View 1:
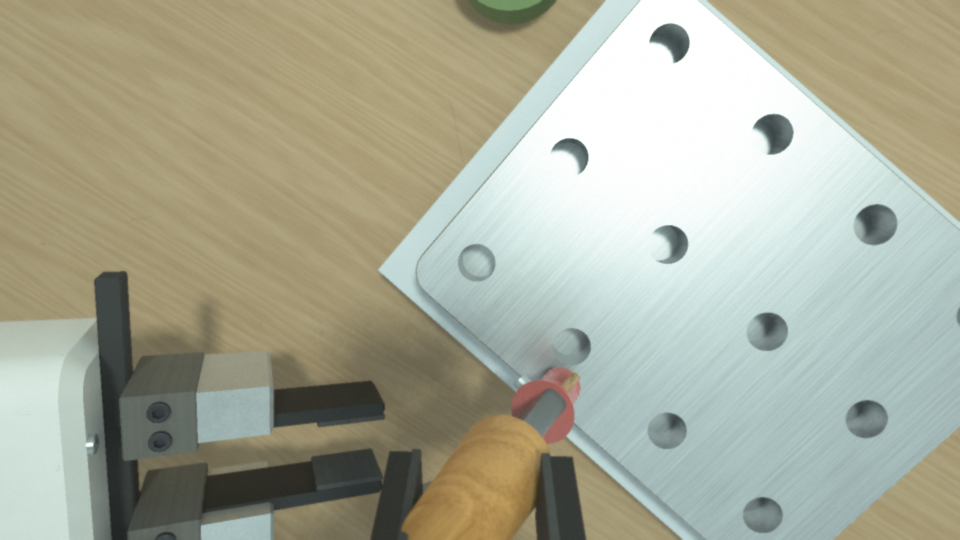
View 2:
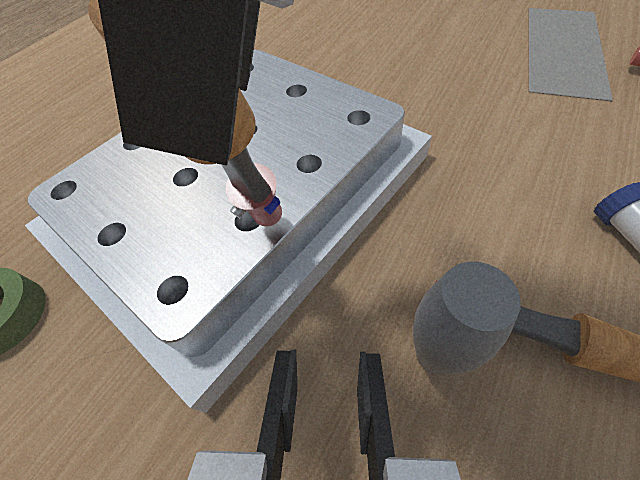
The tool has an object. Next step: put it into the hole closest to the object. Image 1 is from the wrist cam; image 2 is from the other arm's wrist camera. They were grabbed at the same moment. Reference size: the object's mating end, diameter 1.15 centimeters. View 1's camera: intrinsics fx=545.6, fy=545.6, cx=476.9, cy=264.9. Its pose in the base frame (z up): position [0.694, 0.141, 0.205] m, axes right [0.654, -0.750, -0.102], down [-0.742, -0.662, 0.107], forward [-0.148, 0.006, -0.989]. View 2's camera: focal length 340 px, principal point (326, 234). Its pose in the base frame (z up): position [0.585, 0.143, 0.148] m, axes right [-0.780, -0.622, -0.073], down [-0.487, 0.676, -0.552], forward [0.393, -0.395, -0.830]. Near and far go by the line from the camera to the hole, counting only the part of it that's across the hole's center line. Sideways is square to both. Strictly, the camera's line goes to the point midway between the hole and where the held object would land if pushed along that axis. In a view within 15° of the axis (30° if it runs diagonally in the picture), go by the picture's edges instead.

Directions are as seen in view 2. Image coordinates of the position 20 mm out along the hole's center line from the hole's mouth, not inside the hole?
(234, 187)
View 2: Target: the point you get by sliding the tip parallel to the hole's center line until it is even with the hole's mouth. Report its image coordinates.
(272, 224)
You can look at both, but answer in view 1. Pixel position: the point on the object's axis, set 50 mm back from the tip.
(512, 452)
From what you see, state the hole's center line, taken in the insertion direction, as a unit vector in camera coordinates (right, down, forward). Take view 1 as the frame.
[0.10, -0.11, 0.99]
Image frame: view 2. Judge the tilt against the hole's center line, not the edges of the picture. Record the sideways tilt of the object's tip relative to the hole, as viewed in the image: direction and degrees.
Right, 6°
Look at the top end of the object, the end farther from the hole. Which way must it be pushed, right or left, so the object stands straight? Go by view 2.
Right
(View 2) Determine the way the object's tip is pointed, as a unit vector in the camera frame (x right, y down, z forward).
[0.07, 0.32, 0.95]
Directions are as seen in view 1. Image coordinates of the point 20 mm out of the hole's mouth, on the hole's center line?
(576, 365)
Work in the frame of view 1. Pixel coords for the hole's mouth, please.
(571, 346)
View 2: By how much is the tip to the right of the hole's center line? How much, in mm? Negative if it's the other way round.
+8.3
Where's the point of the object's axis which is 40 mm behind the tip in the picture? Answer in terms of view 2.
(234, 159)
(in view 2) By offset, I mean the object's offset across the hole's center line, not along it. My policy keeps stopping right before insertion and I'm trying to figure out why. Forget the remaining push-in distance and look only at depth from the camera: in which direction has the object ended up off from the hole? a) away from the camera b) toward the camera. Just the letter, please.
b
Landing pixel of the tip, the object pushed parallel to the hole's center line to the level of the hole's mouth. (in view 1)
(560, 377)
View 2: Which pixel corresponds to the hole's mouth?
(248, 219)
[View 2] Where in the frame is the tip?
(268, 213)
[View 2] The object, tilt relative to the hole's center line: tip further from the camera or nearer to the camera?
Further
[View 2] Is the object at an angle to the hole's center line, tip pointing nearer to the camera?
No
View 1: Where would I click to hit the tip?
(561, 385)
